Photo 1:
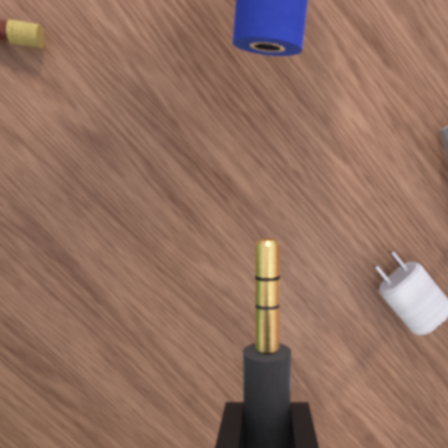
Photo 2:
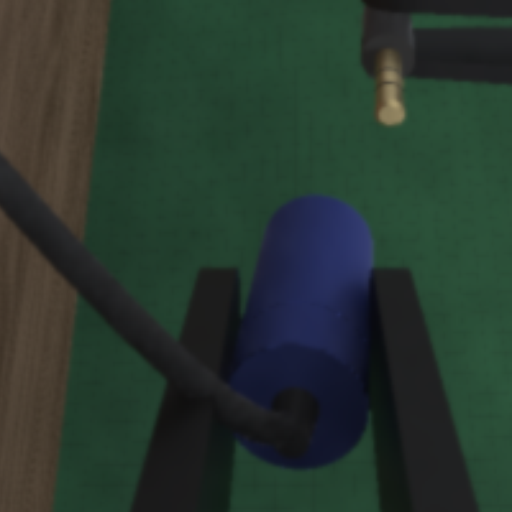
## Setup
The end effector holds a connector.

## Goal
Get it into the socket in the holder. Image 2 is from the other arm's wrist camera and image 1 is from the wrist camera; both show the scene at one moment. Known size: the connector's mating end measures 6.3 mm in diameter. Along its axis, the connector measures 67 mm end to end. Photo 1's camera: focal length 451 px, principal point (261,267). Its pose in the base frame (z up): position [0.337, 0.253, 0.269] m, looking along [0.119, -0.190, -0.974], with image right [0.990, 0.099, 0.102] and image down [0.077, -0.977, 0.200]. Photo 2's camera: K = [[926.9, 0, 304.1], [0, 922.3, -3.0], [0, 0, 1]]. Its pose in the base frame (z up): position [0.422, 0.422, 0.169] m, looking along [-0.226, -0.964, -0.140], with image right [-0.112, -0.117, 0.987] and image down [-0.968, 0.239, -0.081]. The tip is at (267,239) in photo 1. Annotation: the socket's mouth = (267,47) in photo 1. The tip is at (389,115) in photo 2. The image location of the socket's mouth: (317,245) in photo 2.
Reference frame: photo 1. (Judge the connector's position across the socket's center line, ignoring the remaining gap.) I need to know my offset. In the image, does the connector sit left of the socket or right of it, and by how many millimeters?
Right of it, 5 mm

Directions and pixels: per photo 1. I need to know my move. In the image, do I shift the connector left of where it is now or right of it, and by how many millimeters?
Left of it, 5 mm

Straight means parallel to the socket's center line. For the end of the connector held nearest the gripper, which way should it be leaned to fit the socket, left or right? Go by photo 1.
left

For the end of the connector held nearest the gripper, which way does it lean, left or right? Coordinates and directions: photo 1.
right

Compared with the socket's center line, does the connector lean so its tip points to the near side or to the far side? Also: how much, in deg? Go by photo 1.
0°
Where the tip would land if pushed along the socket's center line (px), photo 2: (392,219)
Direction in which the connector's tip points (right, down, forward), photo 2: [-0.07, 0.33, -0.94]
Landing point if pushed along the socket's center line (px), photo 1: (289,36)
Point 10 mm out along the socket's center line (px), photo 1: (263,89)
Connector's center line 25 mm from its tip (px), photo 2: (388,67)

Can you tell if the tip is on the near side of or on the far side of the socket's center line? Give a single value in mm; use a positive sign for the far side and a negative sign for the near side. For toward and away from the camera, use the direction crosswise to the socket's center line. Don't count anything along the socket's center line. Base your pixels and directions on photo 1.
-12
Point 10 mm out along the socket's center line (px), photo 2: (321,216)
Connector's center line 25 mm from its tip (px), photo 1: (267,333)

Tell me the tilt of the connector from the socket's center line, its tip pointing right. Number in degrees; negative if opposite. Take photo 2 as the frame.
1

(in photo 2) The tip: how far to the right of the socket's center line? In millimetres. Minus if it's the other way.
12

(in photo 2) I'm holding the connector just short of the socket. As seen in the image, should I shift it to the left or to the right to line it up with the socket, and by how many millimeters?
To the left, 12 mm
